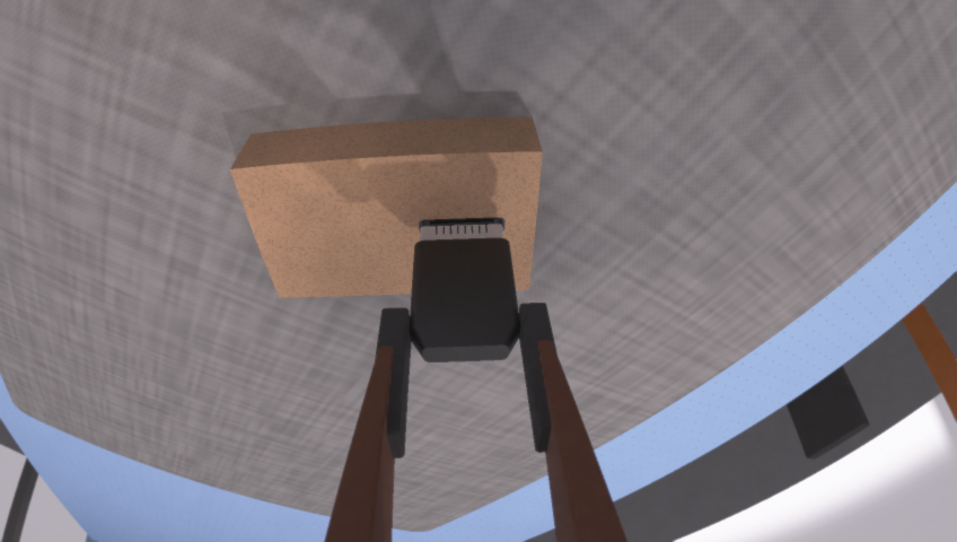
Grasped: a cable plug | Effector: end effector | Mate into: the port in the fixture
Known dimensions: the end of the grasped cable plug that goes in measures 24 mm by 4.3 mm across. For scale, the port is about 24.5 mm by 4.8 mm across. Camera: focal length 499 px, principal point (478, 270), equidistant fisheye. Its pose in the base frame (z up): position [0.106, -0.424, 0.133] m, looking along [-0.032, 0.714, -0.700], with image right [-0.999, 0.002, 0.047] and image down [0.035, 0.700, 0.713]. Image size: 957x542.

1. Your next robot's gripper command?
It's lined up and straight, so guide it straight in.
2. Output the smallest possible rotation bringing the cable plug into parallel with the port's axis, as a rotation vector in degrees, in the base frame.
[0, 0, 0]
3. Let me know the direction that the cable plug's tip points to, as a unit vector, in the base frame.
[0.00, 0.01, -1.00]
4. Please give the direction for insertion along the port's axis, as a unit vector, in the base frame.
[0.00, 0.00, -1.00]
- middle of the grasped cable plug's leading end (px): (461, 230)
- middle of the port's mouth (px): (462, 226)
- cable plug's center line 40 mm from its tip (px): (465, 339)
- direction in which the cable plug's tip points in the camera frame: [-0.05, -0.71, 0.70]
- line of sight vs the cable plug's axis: 41°
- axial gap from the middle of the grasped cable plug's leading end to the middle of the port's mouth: 1.9 mm
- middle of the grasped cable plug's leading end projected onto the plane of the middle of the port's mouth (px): (461, 226)
